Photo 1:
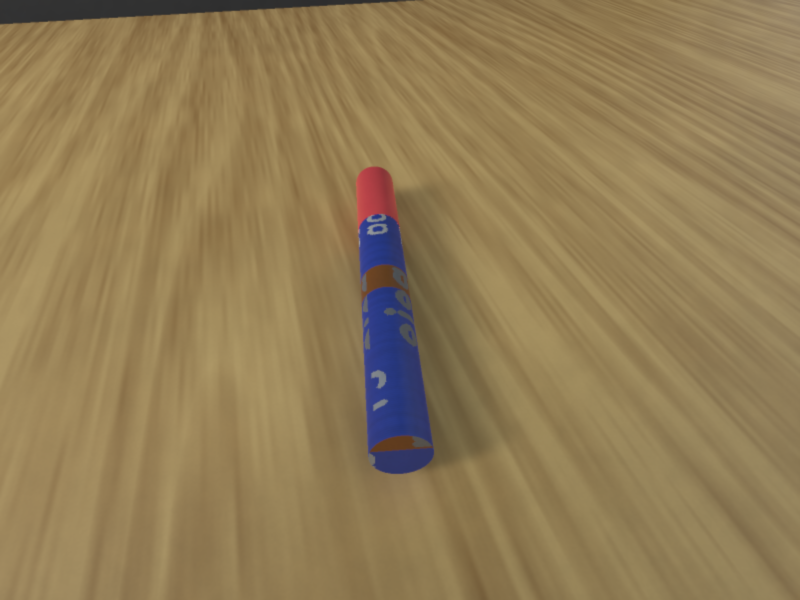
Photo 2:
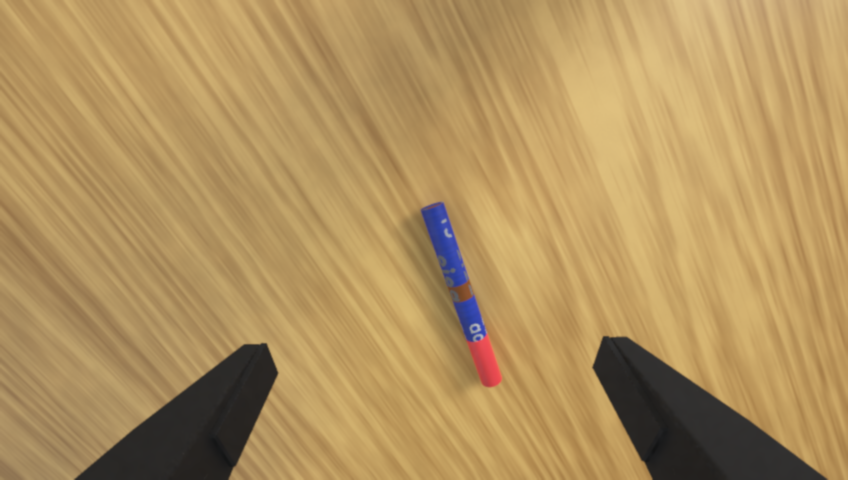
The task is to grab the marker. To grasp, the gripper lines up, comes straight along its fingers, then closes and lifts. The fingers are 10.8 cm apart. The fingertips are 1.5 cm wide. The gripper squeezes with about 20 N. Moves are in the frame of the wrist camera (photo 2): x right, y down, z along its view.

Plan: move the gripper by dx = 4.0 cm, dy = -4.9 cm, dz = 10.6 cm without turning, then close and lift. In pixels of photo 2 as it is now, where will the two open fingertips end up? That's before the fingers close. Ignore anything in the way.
[407, 226] and [570, 221]

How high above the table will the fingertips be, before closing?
0.7 cm

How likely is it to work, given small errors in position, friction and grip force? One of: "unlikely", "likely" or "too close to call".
likely
